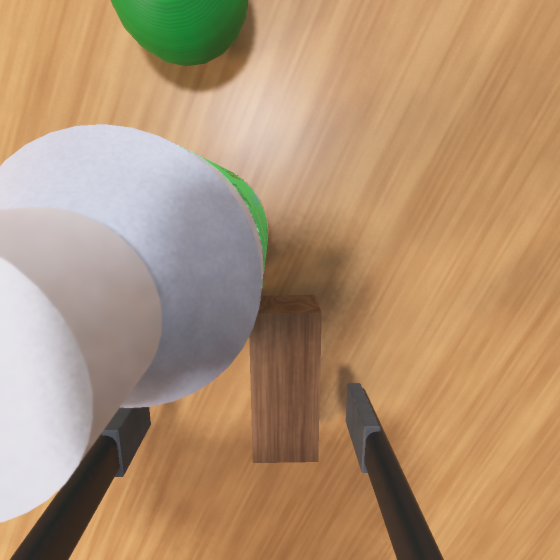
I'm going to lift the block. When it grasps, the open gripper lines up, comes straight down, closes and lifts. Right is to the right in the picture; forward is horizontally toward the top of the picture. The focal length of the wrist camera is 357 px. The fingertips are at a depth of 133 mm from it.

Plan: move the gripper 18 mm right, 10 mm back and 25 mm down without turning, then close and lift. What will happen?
It's held firmly, and lifts cleanly.

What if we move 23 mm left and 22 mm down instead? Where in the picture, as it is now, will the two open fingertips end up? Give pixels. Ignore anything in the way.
(112, 376) and (282, 374)

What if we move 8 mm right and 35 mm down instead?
(191, 361) and (347, 359)

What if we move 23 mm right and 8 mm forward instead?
(211, 384) and (409, 382)

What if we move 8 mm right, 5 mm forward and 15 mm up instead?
(157, 417) and (380, 414)

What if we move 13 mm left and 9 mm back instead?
(115, 426) and (309, 423)
